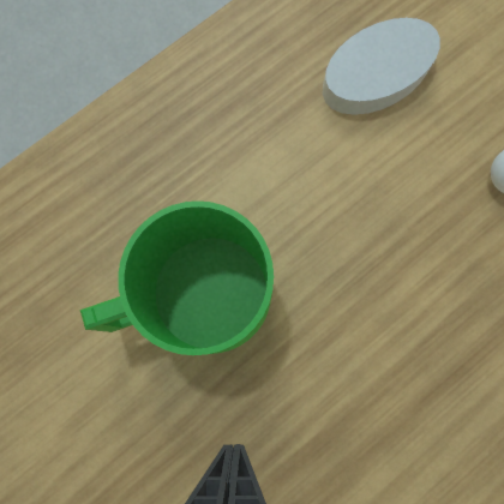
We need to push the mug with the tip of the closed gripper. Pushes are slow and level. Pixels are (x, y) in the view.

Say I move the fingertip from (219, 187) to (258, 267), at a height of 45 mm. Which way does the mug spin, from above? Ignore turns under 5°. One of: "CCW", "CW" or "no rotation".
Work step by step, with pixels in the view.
In the view, it goes mostly down.
The center of mass is at (197, 289).
The push's line passes right of the center of mass.
Pushing down, right of the center of mass, turns it clockwise.
Answer: CW
